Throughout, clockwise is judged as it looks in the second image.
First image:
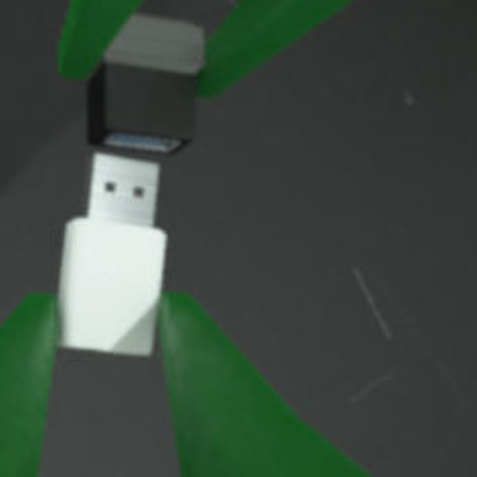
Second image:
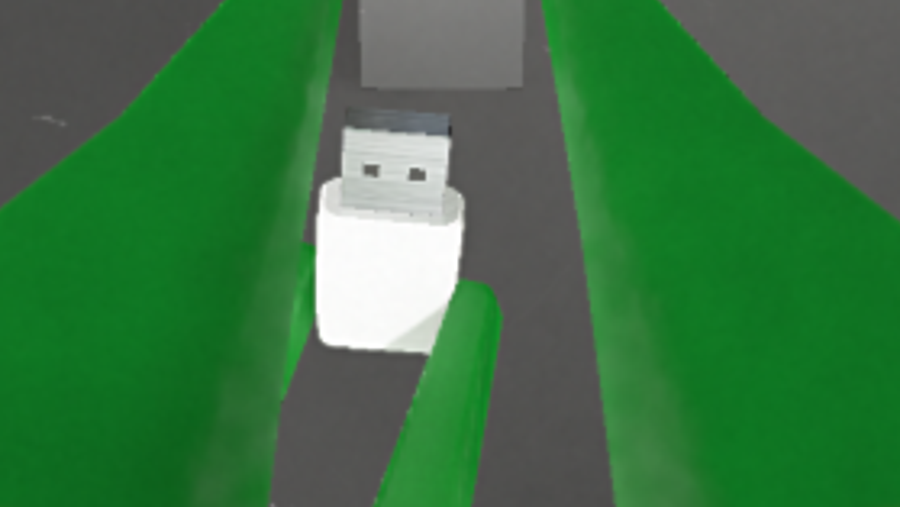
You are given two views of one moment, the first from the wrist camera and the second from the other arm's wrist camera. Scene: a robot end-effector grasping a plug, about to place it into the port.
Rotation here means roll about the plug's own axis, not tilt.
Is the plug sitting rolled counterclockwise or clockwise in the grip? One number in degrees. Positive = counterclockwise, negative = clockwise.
18
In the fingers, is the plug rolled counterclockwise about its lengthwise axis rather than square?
yes
